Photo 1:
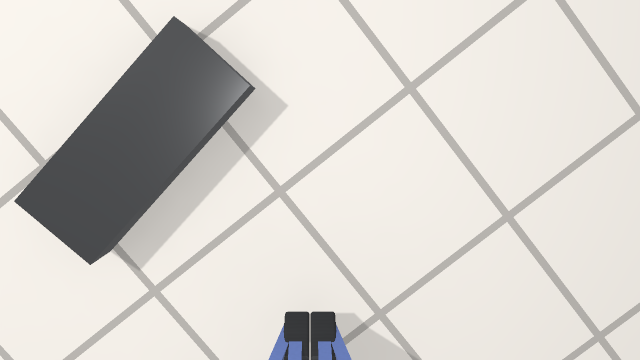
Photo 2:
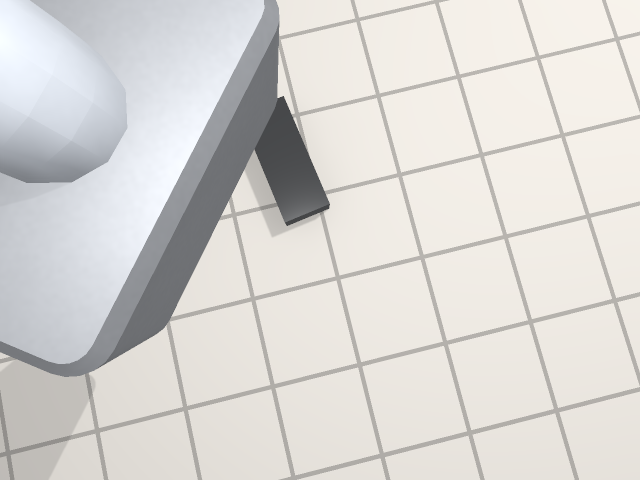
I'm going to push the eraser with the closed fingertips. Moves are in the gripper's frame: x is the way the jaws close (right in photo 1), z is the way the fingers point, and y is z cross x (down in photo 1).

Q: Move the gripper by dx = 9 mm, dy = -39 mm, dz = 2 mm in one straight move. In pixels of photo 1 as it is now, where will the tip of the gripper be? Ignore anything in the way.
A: (351, 166)

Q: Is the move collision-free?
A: Yes.

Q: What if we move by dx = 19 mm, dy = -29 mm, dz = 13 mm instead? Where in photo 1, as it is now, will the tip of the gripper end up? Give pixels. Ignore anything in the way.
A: (390, 190)

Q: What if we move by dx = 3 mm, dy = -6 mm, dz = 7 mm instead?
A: (321, 283)
